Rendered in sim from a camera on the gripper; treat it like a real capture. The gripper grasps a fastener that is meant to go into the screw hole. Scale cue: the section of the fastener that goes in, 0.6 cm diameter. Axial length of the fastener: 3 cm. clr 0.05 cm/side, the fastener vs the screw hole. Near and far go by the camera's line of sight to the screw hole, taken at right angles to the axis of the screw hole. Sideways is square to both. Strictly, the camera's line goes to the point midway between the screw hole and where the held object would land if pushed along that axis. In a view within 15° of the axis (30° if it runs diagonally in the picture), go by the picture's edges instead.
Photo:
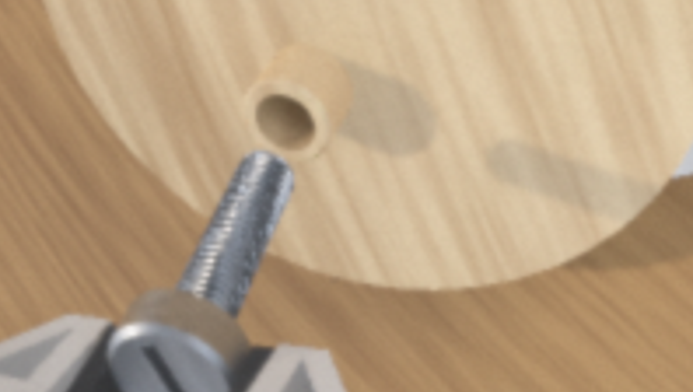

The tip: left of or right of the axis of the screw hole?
Right

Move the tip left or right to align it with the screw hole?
Left

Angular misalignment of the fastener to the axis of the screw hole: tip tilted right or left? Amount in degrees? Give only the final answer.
Left, 4.0°

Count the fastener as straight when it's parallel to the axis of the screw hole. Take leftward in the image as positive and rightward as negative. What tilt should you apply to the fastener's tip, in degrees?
-4.0°

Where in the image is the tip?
(267, 173)

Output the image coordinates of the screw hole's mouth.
(285, 122)

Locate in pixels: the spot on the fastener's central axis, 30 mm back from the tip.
(172, 378)

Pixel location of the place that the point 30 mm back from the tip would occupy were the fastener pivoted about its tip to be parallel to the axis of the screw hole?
(143, 374)

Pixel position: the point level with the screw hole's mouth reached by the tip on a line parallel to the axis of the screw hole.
(297, 127)

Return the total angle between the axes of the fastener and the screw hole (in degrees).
5.0°
